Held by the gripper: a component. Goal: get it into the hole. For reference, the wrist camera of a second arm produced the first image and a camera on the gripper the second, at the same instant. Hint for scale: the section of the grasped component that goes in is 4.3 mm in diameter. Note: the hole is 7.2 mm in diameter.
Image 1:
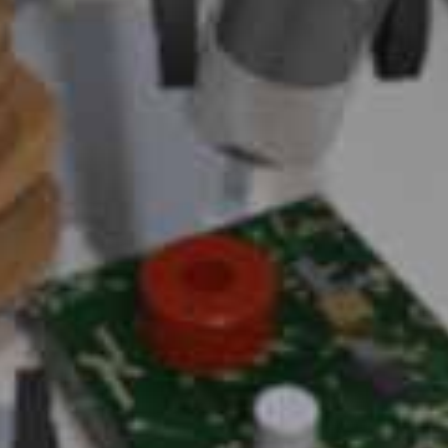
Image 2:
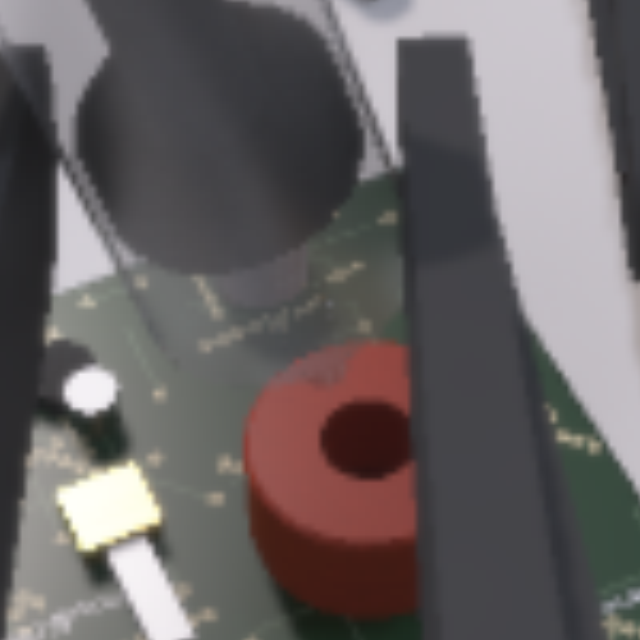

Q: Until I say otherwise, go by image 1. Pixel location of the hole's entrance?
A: (208, 275)
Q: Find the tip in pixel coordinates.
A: (232, 194)
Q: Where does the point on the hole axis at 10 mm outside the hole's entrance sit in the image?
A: (210, 217)
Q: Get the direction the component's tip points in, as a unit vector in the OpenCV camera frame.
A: [-0.20, 0.68, 0.71]
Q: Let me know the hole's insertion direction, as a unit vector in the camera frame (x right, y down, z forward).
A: [0.04, 0.69, 0.73]
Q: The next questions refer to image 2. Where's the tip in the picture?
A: (324, 367)
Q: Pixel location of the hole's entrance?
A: (368, 439)
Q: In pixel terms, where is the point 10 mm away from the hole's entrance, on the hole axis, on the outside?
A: (367, 356)
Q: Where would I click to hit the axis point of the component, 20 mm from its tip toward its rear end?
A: (243, 189)
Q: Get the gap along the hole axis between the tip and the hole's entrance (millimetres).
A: 11.9
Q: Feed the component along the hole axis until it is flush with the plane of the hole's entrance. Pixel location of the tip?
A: (328, 465)
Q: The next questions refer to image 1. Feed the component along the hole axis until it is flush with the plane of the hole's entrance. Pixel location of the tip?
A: (228, 264)
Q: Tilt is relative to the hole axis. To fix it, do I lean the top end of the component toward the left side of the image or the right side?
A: Left side
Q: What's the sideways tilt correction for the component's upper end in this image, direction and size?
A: Left, 14°
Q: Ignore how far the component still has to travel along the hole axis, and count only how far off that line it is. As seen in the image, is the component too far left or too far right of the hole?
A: Too far right
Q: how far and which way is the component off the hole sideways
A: 2.7 mm right
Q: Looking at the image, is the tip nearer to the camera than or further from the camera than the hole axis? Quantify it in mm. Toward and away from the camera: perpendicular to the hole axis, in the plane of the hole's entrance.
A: 2.5 mm further
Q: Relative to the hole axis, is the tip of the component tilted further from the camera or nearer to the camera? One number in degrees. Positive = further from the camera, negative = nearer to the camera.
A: -2
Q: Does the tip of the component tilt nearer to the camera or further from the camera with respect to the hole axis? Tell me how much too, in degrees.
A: 2° nearer
